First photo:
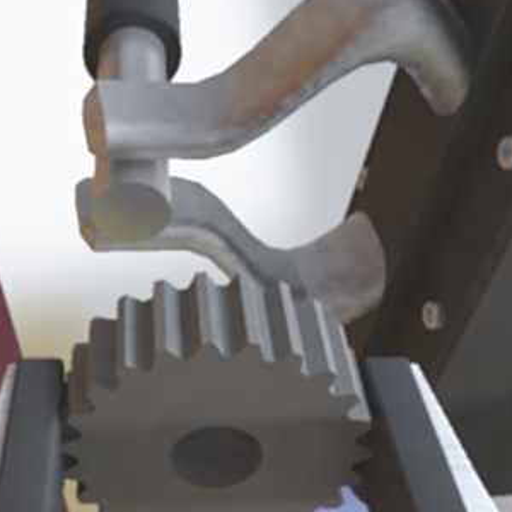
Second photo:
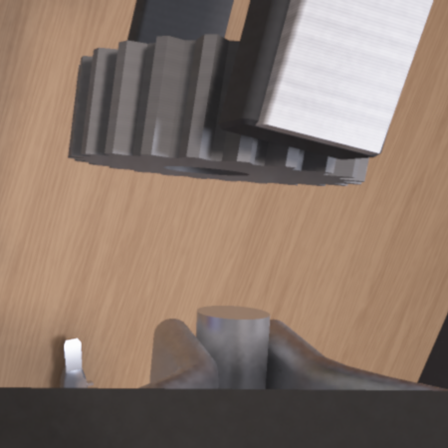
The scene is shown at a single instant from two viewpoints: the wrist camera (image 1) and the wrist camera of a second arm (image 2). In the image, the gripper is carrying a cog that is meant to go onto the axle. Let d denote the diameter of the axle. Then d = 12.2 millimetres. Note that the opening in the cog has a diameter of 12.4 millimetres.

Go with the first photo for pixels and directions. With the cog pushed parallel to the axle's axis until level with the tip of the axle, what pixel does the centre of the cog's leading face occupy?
(201, 268)
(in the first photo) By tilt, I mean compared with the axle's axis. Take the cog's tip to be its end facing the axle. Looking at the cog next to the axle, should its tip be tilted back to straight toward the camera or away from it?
Its tip should be tilted back toward the camera.
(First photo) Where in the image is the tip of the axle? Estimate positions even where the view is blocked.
(131, 213)
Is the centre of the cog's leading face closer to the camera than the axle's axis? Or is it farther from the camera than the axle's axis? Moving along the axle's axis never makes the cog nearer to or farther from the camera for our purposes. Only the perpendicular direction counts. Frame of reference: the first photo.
farther
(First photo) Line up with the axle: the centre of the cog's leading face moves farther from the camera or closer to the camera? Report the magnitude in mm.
12 mm closer
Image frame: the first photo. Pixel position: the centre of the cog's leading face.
(209, 385)
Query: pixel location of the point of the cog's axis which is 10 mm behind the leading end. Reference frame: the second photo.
(216, 102)
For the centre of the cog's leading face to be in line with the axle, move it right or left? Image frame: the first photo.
left
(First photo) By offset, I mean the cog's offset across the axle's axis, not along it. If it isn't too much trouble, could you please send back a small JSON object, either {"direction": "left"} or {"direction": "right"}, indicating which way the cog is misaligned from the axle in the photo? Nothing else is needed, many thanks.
{"direction": "right"}
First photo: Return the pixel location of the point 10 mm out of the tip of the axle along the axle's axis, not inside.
(131, 258)
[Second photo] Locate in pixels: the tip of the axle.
(232, 312)
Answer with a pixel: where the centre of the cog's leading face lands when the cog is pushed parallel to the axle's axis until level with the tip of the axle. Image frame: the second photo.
(198, 329)
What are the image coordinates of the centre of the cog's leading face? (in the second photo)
(205, 171)
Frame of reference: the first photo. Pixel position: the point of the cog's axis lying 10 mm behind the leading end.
(214, 436)
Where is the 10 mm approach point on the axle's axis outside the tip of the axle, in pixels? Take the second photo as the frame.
(235, 256)
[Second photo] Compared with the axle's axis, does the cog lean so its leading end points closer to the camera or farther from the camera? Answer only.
closer
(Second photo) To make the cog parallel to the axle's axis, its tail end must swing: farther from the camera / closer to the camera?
closer
